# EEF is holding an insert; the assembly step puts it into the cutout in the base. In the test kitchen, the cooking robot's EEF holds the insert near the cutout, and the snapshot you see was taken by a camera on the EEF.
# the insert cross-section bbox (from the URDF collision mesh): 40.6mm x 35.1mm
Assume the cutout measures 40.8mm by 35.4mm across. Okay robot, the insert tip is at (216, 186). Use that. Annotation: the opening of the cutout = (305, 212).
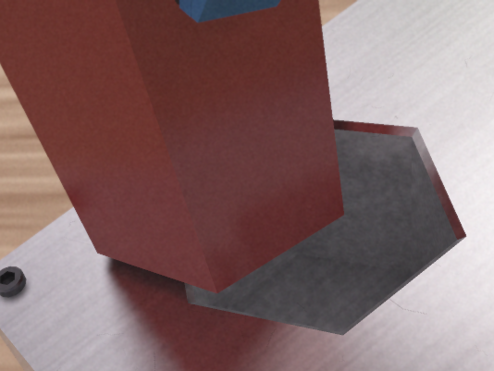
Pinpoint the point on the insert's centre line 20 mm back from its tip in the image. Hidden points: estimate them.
(185, 84)
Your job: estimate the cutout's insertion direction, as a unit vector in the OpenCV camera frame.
[0.28, 0.55, 0.79]
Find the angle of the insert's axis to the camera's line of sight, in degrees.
43
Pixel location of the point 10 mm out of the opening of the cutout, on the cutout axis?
(298, 163)
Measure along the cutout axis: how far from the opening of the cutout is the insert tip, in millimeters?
1.6 mm
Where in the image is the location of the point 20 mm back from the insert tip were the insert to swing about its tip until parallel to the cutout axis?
(188, 80)
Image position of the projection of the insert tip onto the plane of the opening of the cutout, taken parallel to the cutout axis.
(217, 194)
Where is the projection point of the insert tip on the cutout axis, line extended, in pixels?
(304, 205)
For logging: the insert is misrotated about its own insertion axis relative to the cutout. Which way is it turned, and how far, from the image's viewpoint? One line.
clockwise 8 degrees
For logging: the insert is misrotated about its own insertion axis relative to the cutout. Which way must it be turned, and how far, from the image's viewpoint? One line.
counterclockwise 8 degrees
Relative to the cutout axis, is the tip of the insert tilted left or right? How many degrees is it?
1 degree right
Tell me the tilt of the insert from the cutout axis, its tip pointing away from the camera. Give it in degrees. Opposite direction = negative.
1
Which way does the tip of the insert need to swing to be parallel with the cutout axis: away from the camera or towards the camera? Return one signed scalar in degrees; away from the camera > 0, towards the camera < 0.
-1
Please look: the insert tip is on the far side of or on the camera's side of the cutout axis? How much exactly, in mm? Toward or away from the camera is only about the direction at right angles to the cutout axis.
7.5 mm to the far side
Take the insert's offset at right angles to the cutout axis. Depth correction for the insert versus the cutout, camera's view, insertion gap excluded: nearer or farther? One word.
nearer
